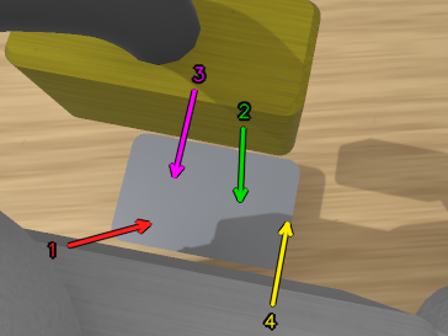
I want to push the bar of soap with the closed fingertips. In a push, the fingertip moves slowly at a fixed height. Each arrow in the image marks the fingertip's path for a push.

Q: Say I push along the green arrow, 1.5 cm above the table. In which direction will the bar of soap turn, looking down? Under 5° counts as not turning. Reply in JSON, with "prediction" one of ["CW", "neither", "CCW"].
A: {"prediction": "CW"}

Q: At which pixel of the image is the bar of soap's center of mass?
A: [210, 203]

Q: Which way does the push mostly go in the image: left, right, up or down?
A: down

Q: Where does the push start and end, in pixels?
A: From [243, 128] to [240, 199]
